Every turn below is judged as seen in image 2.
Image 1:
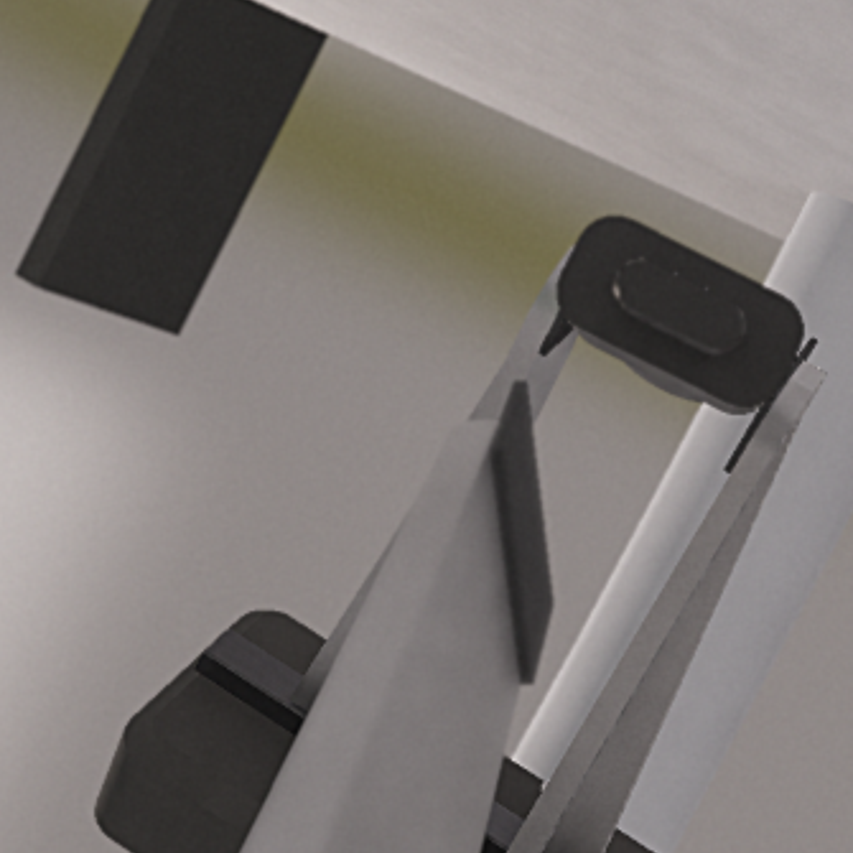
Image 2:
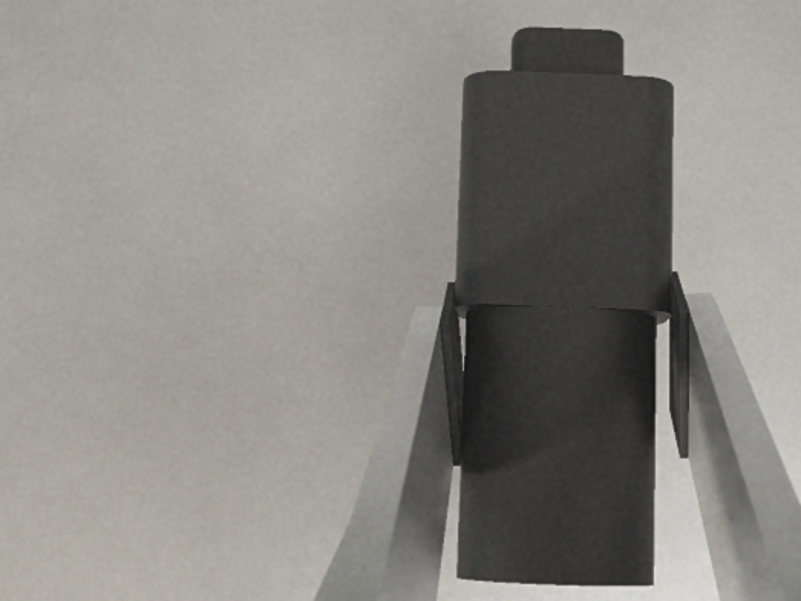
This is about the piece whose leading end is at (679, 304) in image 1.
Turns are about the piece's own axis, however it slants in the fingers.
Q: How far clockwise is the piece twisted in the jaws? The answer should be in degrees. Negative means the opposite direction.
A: 5
